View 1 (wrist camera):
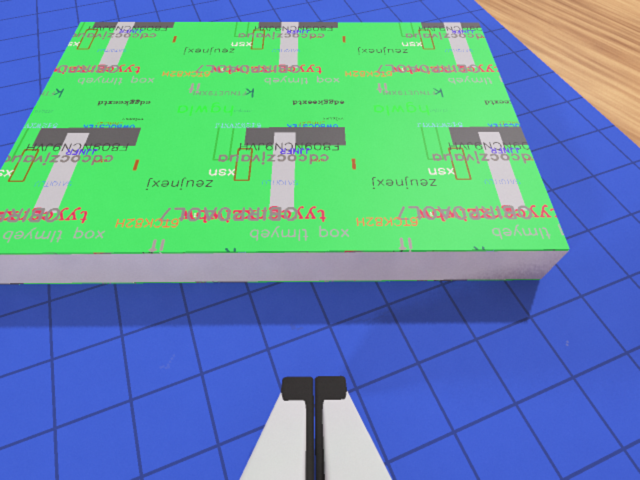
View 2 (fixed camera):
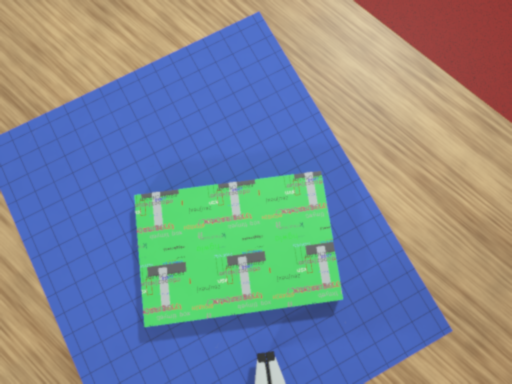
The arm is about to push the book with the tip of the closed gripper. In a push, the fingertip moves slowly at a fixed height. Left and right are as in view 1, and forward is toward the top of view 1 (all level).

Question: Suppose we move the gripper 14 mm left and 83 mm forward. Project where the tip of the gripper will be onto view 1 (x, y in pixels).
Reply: (279, 169)

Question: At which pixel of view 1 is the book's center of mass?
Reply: (277, 132)

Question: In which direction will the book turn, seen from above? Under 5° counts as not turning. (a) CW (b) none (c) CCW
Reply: b

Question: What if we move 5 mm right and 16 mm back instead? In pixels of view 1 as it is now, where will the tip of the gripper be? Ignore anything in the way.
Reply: (333, 471)

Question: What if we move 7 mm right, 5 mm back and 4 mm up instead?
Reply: (342, 417)

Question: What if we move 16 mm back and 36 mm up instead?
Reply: (312, 454)

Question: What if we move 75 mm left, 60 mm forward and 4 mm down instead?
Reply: (101, 225)

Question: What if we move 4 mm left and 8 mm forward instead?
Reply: (298, 370)
